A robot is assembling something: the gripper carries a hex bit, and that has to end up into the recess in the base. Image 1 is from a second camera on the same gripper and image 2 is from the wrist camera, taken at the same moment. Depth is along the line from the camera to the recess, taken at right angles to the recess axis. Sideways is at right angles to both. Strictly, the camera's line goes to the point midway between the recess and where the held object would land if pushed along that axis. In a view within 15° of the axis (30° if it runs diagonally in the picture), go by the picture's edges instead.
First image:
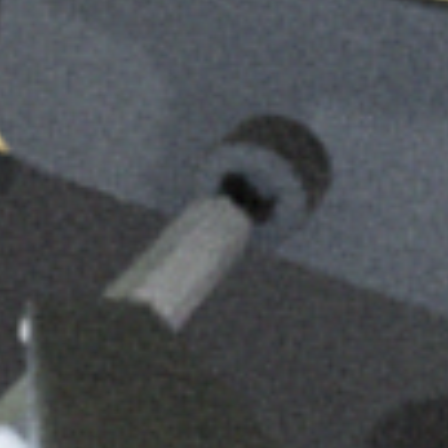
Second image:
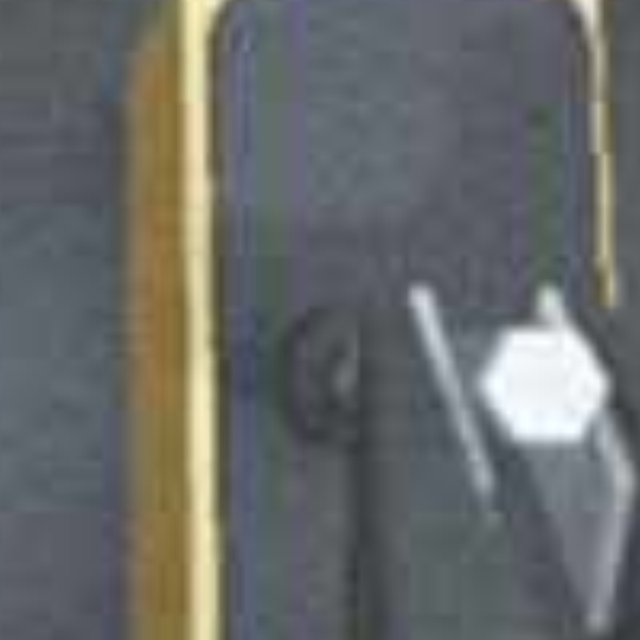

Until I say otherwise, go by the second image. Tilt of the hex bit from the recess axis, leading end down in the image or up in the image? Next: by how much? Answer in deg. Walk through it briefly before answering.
Leading end at (379, 380)
50 mm back along its center line: (504, 384)
If it were straight, that would be at (504, 383)
The difference has a component of 1.4 px down in the image
At about 13.79 px/mm, that's 1.4 / 13.79 = 0.1 mm
Its rear end leans asin(0.1 / 50) = 0° that way
Answer: 0°
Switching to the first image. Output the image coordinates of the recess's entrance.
(246, 197)
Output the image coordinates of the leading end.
(220, 224)
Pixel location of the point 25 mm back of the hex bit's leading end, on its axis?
(145, 306)
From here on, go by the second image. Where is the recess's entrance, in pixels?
(364, 381)
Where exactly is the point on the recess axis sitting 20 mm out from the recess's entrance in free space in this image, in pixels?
(402, 382)
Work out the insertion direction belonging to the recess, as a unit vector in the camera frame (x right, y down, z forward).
[0.00, 0.18, 0.98]
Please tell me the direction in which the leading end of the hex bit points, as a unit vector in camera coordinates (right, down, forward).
[0.00, 0.18, 0.98]
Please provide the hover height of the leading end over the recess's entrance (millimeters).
9.2
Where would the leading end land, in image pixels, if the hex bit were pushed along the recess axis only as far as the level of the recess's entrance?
(362, 380)
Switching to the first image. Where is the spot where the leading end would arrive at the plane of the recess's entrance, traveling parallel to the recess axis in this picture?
(245, 197)
